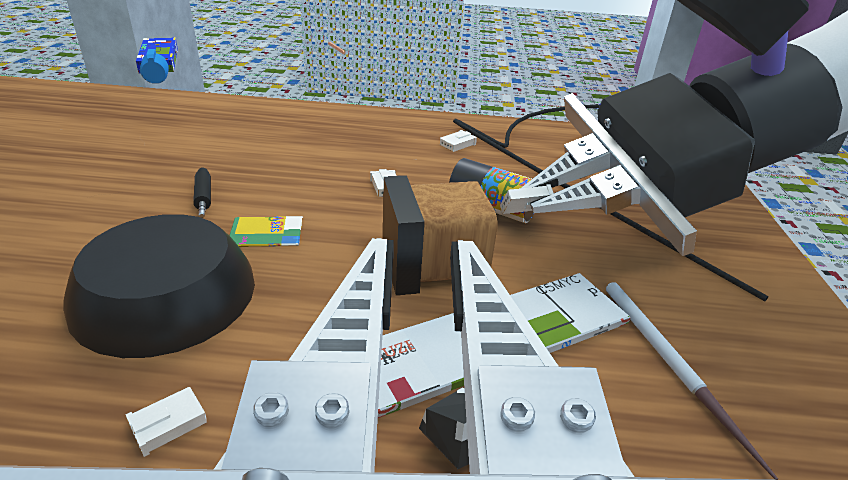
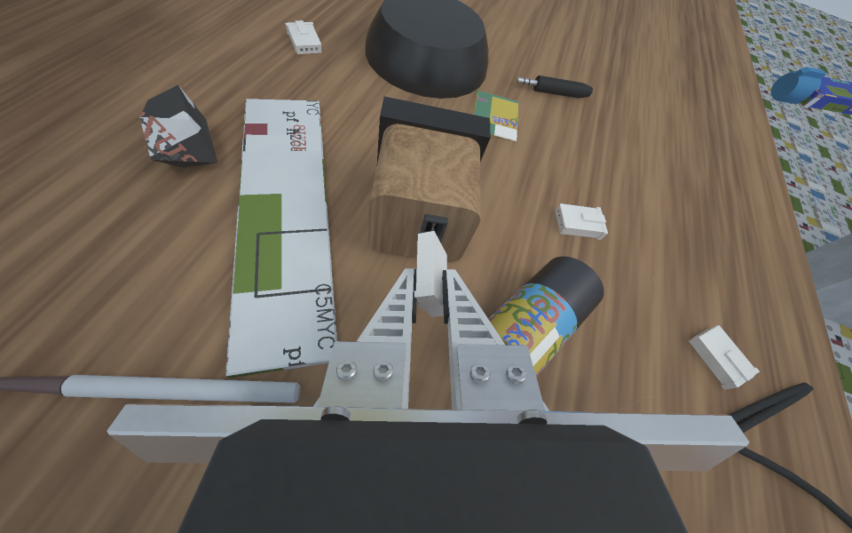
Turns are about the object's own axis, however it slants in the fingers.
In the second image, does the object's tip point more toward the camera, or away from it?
Away
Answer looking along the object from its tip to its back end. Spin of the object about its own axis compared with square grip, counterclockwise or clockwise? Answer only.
Clockwise
